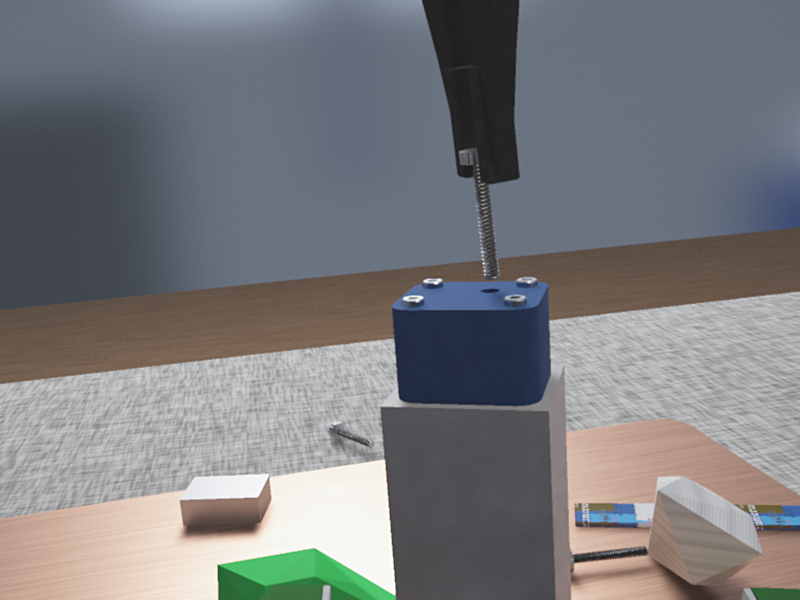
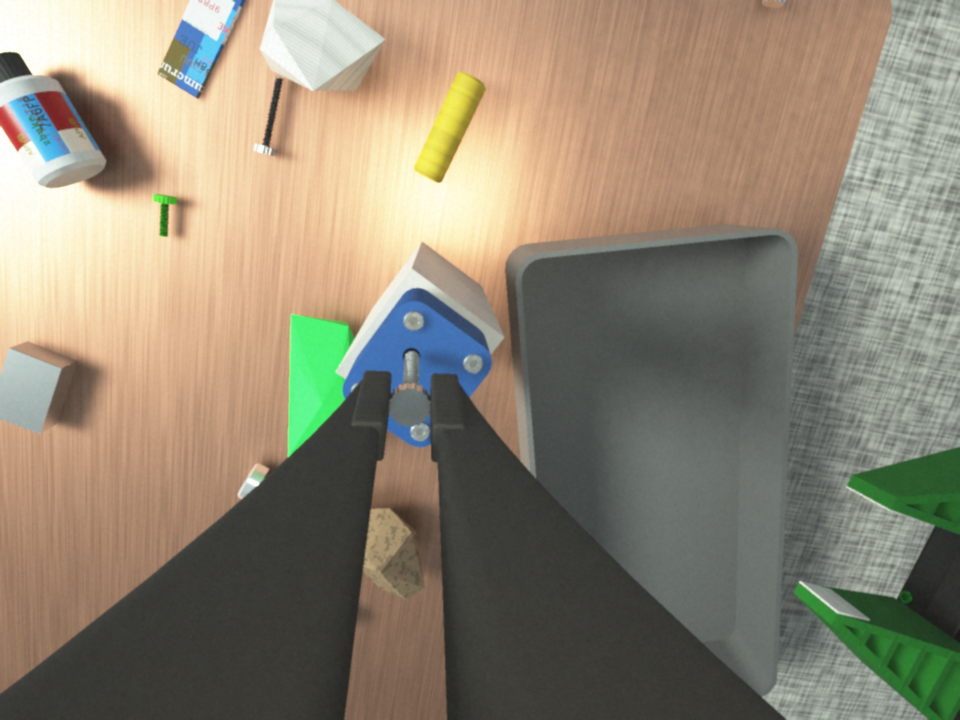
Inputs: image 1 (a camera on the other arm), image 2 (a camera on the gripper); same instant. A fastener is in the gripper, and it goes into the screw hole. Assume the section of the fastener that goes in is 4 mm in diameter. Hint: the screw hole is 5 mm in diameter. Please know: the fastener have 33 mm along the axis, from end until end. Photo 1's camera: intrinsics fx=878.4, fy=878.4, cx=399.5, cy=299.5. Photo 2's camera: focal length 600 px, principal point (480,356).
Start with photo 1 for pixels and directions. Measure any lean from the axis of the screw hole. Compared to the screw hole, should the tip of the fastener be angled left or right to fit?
Left.
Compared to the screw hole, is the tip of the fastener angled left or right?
Right.
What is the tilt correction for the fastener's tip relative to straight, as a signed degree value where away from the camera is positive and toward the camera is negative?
-4°
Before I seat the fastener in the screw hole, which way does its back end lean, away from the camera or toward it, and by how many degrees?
Toward the camera, by 4 degrees.
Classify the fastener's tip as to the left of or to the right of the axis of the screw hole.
right
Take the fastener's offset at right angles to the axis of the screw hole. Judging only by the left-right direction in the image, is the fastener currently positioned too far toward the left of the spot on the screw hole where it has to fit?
No
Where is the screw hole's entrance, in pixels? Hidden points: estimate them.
(490,290)
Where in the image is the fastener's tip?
(492,277)
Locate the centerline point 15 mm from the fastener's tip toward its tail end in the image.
(485,220)
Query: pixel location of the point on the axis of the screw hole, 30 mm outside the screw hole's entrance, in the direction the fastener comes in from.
(484,173)
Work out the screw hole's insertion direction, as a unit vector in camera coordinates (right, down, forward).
[0.07, 0.97, 0.22]
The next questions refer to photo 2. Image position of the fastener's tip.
(412,357)
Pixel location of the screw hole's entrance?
(411,356)
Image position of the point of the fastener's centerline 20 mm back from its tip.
(410,385)
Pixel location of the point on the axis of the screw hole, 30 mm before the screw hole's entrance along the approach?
(405,390)
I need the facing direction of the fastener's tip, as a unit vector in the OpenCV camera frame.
[-0.09, -0.34, 0.94]
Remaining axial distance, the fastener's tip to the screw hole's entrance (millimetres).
3 mm
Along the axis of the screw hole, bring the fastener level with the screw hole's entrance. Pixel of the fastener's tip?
(412,354)
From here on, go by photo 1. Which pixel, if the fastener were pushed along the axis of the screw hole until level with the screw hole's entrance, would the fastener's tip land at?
(492,290)
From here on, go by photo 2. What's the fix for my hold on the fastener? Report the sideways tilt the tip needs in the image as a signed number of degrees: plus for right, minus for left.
2°
